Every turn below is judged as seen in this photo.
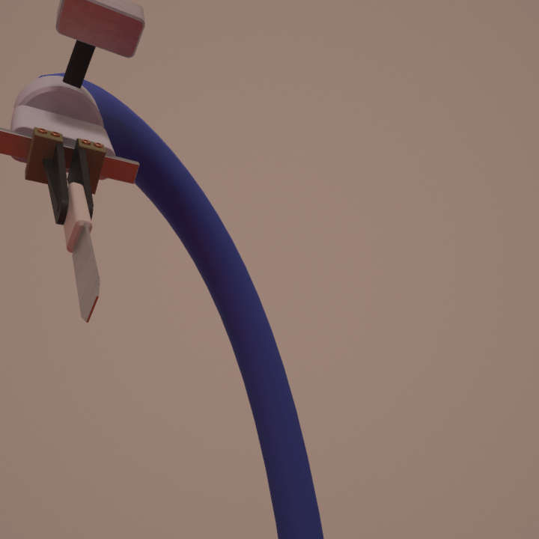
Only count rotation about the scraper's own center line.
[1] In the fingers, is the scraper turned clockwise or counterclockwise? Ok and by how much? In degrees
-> 5.4 deg clockwise
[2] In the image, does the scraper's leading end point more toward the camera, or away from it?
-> Toward
